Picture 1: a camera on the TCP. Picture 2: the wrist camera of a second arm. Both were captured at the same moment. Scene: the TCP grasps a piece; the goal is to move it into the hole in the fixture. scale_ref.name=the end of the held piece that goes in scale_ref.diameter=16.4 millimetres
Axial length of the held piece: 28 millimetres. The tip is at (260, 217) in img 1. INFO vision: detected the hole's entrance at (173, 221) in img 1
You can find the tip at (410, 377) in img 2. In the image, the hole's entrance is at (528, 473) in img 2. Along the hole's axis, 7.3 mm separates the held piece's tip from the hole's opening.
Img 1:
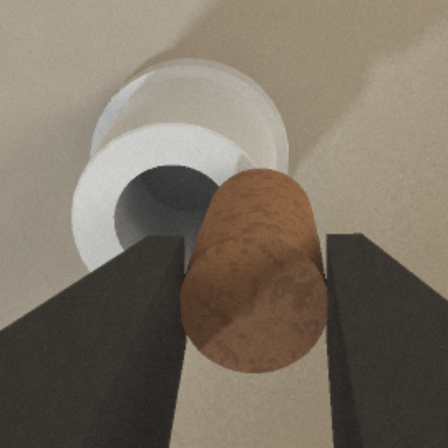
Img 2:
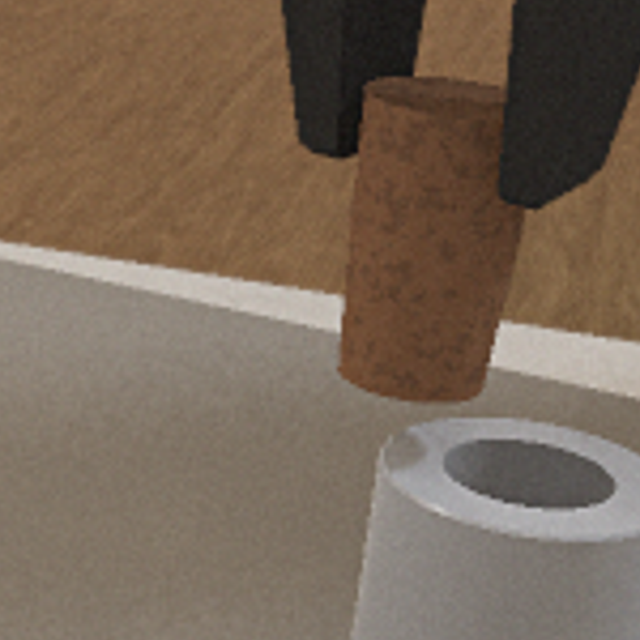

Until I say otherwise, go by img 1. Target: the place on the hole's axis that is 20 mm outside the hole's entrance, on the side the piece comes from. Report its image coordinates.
(158, 274)
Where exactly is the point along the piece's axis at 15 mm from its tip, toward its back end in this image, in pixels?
(257, 260)
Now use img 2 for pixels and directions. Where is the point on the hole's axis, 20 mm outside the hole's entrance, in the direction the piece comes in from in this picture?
(563, 282)
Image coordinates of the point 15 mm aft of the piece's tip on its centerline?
(434, 232)
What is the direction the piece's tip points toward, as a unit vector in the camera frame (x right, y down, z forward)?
[-0.09, 0.90, 0.42]
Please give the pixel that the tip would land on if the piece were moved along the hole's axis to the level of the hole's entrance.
(399, 444)
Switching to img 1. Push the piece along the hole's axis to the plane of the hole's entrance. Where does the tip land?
(261, 200)
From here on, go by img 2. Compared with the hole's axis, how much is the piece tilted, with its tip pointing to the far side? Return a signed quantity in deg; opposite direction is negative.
-1
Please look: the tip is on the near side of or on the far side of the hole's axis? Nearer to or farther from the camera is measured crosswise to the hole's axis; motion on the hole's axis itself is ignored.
Far side
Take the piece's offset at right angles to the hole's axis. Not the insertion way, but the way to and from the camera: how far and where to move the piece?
2 mm closer to the camera
